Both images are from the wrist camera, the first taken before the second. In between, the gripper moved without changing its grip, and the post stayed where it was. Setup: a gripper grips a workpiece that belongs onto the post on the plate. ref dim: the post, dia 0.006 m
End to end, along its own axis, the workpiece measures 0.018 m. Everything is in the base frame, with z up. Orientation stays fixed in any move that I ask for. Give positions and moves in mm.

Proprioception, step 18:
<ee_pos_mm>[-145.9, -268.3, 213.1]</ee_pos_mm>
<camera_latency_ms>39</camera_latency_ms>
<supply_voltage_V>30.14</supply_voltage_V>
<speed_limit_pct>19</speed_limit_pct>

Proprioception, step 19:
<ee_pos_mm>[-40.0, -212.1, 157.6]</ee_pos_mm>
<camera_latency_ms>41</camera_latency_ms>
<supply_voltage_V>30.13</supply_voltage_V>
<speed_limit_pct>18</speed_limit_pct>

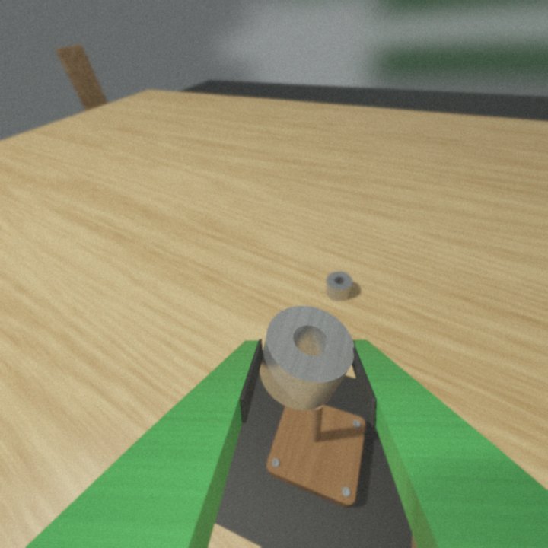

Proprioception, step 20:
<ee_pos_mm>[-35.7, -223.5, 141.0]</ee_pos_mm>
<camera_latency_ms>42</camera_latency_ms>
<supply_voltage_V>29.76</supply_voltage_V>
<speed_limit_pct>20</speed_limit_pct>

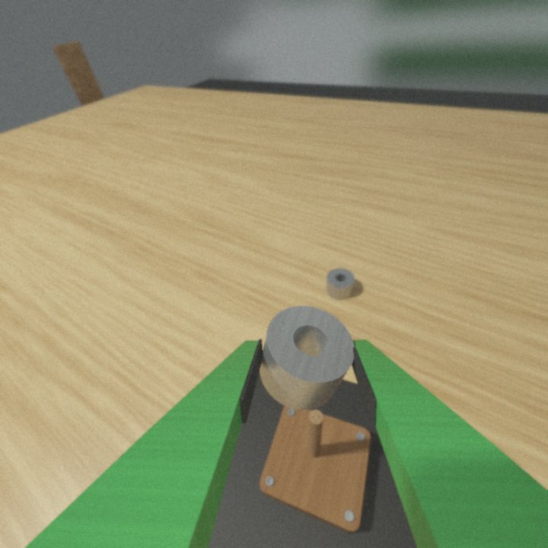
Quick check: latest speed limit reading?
20%
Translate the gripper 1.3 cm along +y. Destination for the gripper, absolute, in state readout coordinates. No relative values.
[-35.7, -210.5, 141.0]
